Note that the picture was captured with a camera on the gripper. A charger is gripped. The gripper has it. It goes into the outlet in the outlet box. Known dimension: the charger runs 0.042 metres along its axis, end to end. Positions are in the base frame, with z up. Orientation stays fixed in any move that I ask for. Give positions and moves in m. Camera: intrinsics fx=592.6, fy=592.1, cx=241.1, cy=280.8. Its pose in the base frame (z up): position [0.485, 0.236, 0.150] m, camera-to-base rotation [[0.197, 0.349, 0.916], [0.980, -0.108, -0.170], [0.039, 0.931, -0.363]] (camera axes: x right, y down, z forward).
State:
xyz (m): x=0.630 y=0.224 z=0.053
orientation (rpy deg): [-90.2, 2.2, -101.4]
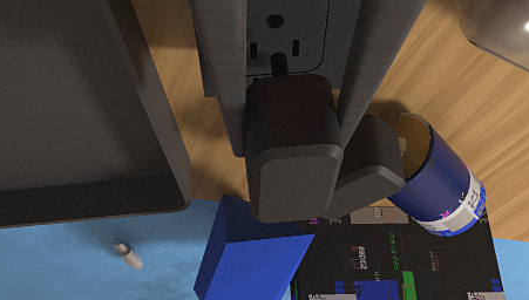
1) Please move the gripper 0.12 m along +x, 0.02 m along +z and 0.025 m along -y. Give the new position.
x=0.750 y=0.199 z=0.073
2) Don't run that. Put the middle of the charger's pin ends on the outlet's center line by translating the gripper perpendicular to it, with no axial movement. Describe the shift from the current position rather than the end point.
x=-0.006 y=0.001 z=0.000
